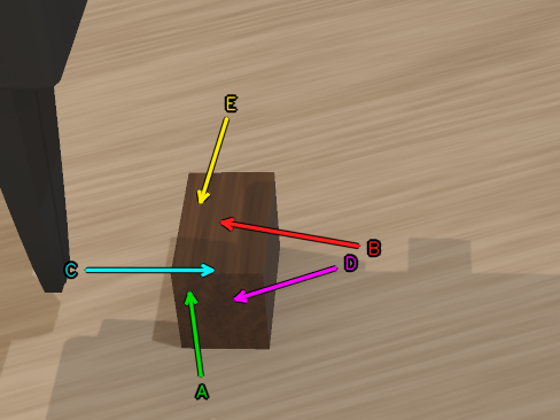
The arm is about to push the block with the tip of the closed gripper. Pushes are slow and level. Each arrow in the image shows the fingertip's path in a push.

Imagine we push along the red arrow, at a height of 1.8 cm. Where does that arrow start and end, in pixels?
From (357, 245) to (222, 222)

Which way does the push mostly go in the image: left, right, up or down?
left

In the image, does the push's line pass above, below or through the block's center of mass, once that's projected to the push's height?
Above it

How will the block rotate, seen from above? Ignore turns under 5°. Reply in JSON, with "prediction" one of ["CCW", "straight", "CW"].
{"prediction": "CCW"}
